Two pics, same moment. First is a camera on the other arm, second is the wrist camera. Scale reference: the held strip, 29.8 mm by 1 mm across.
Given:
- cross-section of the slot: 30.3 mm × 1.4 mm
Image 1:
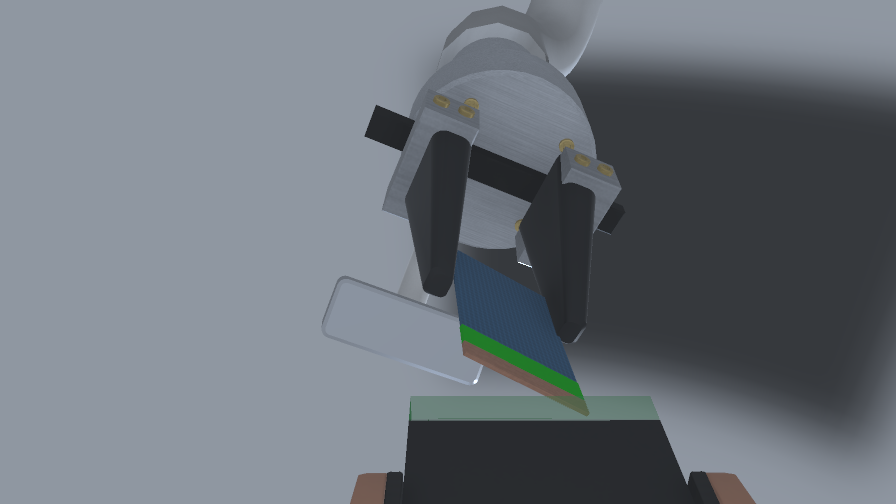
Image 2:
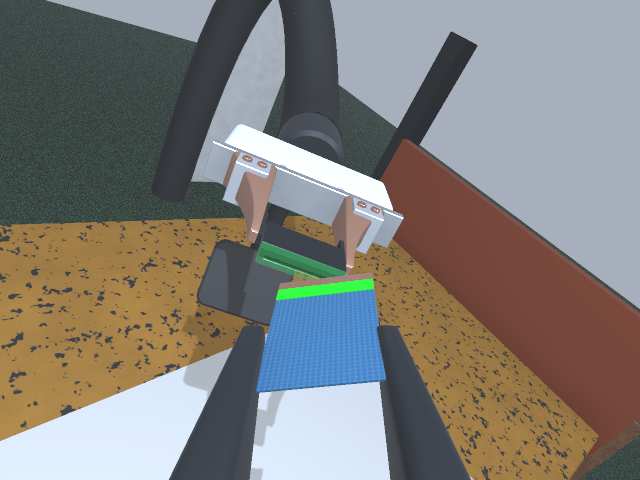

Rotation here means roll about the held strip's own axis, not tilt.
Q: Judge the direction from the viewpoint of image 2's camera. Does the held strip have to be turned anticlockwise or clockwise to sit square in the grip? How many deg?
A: Clockwise, 9°
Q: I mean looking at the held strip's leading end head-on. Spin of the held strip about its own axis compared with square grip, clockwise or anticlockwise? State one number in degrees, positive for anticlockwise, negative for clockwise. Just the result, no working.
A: -9
